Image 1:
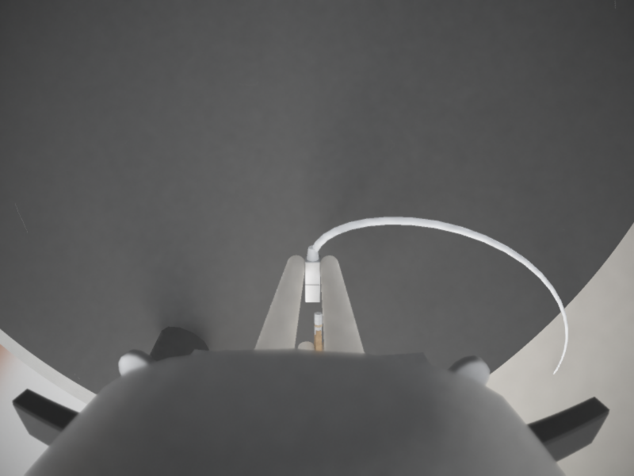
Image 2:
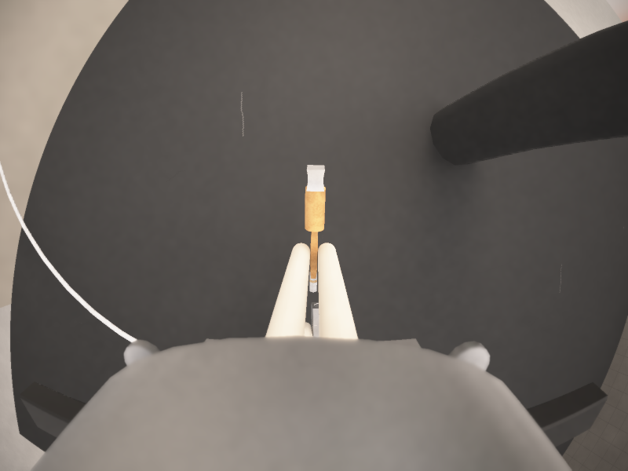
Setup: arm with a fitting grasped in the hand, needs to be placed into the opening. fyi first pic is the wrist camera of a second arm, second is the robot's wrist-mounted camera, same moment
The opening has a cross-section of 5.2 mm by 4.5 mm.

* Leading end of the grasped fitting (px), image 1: (318, 313)
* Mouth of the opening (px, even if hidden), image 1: (312, 297)
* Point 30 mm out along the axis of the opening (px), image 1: (312, 337)
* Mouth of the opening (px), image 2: (318, 305)
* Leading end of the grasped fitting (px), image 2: (313, 290)
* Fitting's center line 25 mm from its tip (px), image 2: (314, 251)
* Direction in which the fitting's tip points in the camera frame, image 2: [-0.02, 0.91, 0.42]
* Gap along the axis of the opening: 10.1 mm
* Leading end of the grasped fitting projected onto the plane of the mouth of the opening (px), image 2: (313, 306)
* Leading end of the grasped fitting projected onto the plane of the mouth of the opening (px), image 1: (318, 298)

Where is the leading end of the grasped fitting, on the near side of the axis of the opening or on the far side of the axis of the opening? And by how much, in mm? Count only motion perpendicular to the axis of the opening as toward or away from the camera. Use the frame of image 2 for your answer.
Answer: Near side, 1.5 mm

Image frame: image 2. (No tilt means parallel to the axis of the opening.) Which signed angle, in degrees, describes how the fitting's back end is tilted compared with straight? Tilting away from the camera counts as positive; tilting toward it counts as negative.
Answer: -13°

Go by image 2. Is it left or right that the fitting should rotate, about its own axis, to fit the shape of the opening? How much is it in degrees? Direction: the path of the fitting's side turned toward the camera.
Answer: Unclear from this view: probably between 17° left and 29° right. A closer look or another angle would help.

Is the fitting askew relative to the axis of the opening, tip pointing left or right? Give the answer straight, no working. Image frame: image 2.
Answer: Left

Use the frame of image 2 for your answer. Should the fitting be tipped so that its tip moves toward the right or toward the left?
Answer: Its tip should move toward the right.
